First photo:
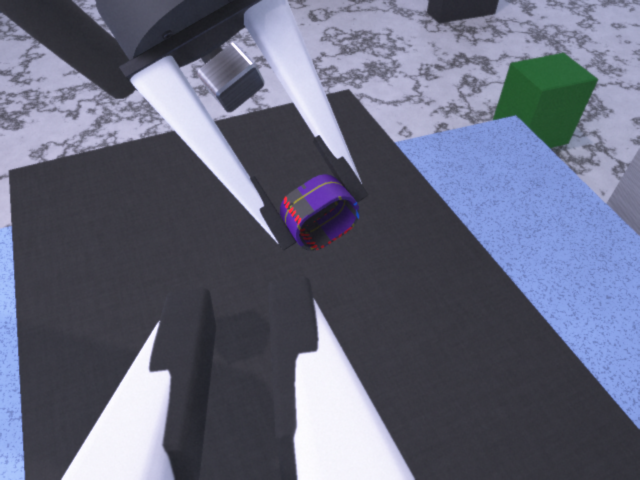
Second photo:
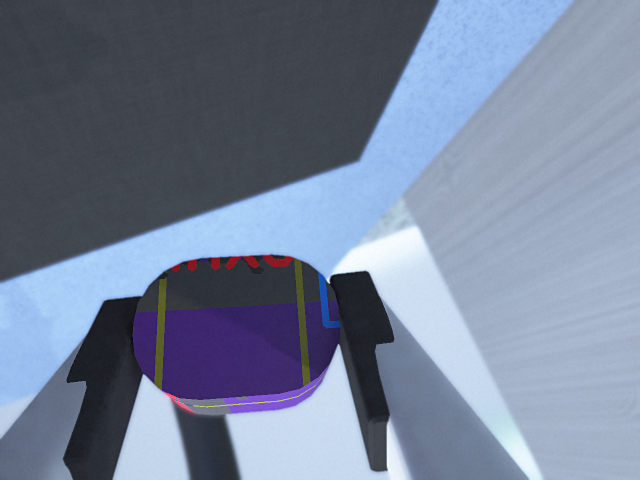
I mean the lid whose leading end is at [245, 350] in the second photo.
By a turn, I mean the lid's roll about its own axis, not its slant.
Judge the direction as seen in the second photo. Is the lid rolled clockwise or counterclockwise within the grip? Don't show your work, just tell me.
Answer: Clockwise
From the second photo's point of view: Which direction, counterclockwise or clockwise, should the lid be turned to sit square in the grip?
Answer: Counterclockwise
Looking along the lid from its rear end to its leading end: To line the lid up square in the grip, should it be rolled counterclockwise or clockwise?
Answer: Counterclockwise
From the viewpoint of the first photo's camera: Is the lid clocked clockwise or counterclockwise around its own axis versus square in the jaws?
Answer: Counterclockwise
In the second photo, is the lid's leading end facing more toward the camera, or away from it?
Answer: Away
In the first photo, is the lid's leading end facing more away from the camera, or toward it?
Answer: Toward
